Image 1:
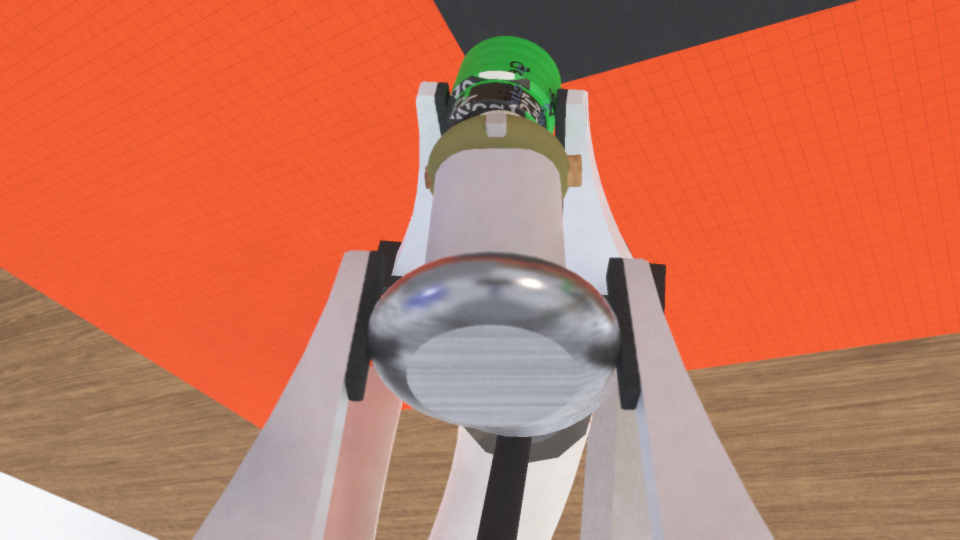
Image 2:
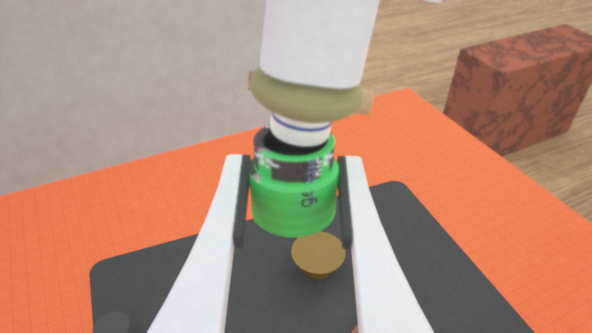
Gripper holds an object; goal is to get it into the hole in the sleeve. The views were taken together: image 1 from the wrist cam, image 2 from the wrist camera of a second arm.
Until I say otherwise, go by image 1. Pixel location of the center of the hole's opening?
[494, 143]
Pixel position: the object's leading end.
[499, 140]
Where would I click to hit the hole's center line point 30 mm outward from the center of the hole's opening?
[470, 234]
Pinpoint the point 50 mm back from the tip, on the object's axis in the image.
[494, 312]
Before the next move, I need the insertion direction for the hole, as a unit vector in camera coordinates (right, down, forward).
[0.16, -0.72, 0.68]
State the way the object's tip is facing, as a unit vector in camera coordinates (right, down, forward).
[0.03, -0.72, 0.69]
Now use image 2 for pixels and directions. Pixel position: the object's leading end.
[299, 131]
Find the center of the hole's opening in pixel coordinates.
[294, 138]
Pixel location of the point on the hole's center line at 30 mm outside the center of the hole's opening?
[295, 27]
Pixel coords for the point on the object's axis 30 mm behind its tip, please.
[318, 21]
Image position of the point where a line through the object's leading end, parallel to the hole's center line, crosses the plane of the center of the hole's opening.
[299, 135]
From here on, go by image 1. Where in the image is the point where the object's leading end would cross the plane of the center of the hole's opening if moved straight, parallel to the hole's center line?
[500, 137]
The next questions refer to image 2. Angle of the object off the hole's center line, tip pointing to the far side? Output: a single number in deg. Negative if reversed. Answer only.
0
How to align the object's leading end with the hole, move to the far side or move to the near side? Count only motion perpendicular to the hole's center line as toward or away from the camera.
Near side
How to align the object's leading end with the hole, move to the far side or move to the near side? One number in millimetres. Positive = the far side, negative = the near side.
-1.7
